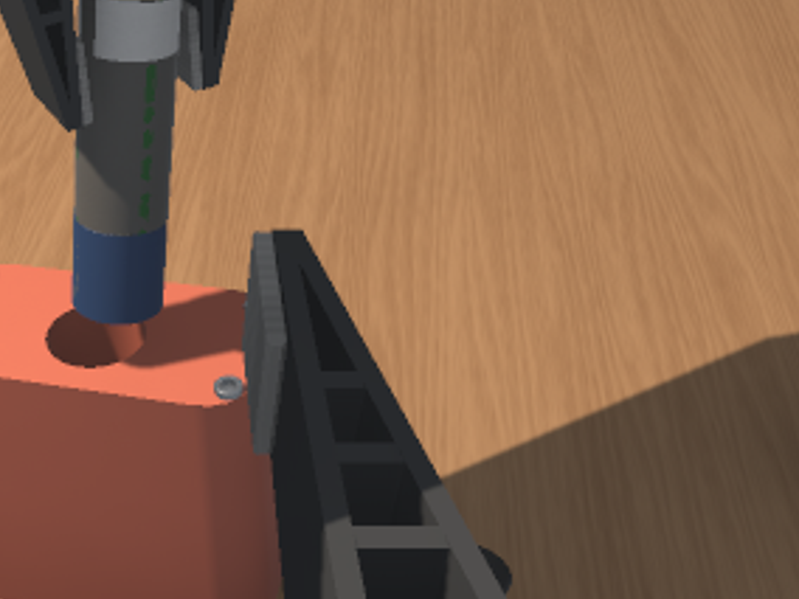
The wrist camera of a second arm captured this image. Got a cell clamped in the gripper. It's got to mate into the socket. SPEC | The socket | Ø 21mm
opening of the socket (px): (95, 334)
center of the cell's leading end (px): (117, 302)
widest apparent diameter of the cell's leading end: 91 px
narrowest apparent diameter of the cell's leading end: 46 px
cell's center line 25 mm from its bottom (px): (122, 189)
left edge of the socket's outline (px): (45, 340)
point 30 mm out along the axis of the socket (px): (79, 215)
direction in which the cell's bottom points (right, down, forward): [-0.03, 0.88, 0.48]
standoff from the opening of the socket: 10.0 mm
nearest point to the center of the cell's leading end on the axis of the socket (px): (90, 296)
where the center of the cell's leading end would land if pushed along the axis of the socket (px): (122, 340)
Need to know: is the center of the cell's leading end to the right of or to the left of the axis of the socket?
right
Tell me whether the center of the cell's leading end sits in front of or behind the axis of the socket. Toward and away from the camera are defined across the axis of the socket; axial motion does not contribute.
in front
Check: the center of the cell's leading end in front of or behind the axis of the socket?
in front
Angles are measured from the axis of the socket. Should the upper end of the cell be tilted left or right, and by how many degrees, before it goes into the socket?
Left, 8 degrees
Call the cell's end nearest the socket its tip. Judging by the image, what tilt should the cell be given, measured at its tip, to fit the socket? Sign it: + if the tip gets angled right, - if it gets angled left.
8°
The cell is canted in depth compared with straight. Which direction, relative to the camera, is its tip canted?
Toward the camera
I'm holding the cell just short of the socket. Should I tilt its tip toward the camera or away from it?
Away from the camera.
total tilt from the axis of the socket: 11°
